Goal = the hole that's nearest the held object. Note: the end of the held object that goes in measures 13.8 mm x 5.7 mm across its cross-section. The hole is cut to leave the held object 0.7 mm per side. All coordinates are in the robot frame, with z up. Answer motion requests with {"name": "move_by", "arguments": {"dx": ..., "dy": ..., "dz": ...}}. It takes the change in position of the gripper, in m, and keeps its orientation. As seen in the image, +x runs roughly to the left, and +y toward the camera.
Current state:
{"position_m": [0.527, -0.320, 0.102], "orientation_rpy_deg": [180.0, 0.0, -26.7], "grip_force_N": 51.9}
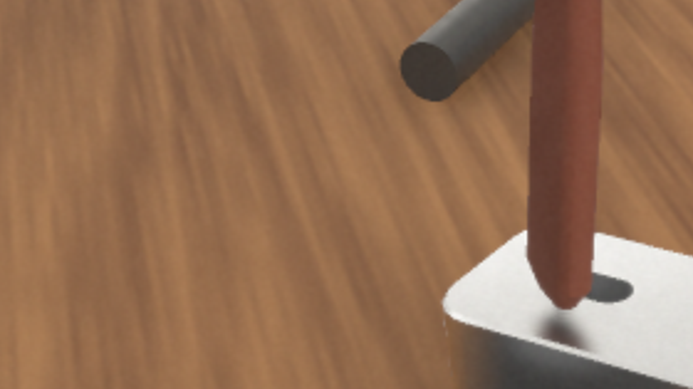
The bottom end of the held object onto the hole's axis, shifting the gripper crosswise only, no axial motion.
{"name": "move_by", "arguments": {"dx": -0.003, "dy": -0.007, "dz": 0.000}}
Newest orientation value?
[180.0, 0.0, -26.7]
